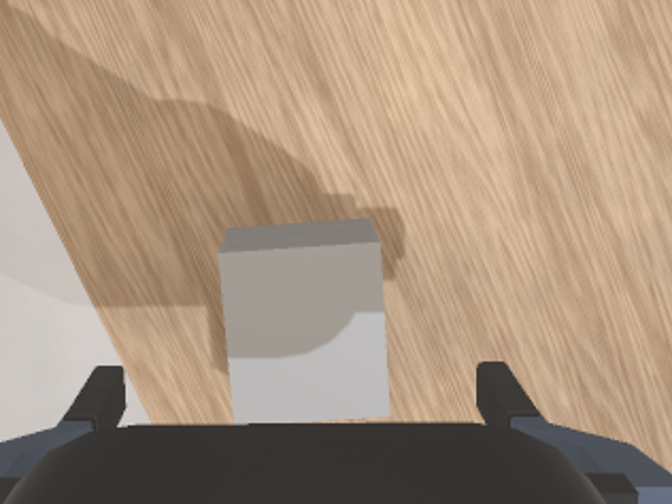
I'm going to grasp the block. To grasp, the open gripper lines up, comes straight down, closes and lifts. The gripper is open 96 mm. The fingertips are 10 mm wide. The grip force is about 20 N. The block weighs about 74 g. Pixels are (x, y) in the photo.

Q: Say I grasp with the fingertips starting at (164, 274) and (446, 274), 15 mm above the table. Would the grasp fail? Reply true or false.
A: false
